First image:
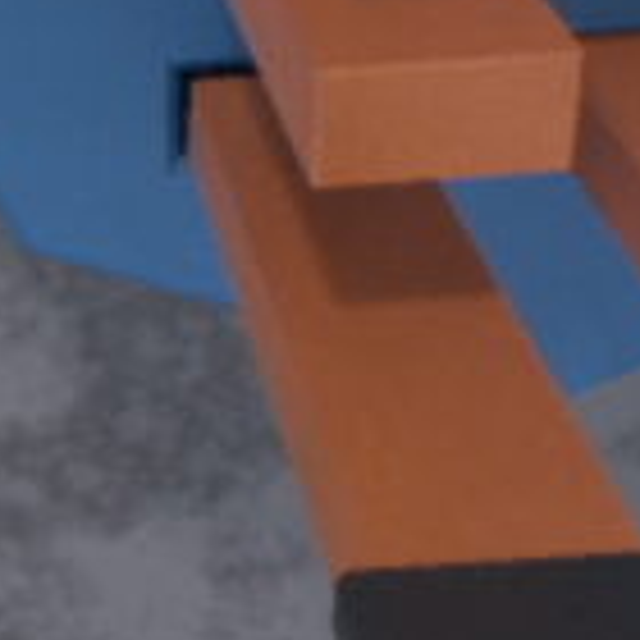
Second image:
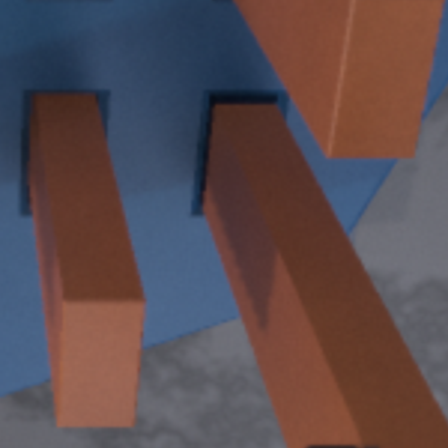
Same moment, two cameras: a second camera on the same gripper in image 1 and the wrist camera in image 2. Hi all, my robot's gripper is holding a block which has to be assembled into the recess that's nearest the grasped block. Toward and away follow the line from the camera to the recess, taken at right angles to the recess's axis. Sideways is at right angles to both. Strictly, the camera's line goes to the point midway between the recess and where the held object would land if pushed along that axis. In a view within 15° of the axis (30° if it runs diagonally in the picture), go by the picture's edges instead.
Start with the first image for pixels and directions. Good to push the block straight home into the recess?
Yes. It's lined up and straight, so slide it straight in.
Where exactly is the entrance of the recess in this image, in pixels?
(276, 112)
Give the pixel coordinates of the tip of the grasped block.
(281, 115)
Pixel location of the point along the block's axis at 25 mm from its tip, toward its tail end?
(347, 266)
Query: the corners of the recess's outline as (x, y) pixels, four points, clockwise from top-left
(181, 73), (374, 59), (370, 150), (181, 164)
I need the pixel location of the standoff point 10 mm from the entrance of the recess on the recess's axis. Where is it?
(301, 167)
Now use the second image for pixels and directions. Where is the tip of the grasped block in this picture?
(238, 158)
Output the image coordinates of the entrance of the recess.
(239, 155)
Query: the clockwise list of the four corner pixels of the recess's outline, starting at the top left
(211, 98), (280, 98), (265, 209), (199, 209)
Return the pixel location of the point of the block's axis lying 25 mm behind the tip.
(282, 257)
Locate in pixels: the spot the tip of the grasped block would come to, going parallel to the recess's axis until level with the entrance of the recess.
(236, 154)
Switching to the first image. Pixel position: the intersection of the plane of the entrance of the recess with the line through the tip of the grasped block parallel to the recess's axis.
(278, 109)
